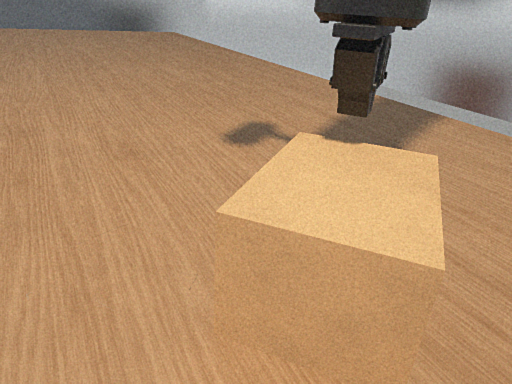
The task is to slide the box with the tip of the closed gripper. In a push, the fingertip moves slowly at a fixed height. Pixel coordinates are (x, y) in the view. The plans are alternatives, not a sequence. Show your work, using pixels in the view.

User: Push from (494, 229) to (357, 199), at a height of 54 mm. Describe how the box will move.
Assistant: Center of mass: (338, 234)
The line of the push goes through the center of mass.
That leaves almost no lever to turn it.
Answer: It slides along with almost no turn.

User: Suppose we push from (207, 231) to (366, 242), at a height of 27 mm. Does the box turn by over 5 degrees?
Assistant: Center of mass: (338, 234)
Looking along the push, its line passes 2 mm left of the center of mass.
That leaves almost no lever to turn it.
Answer: No
